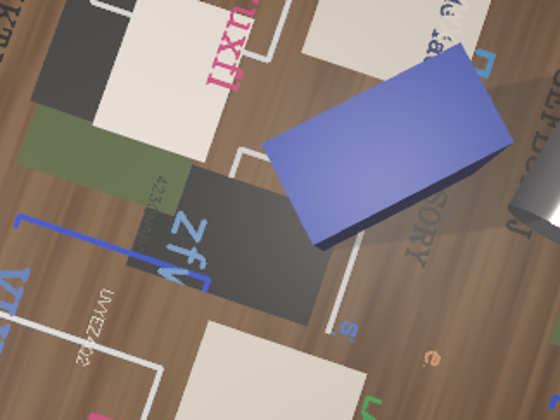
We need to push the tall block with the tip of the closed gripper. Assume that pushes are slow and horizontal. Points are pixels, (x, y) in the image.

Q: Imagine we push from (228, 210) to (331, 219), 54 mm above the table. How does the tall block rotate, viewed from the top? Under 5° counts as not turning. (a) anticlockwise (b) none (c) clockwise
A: a
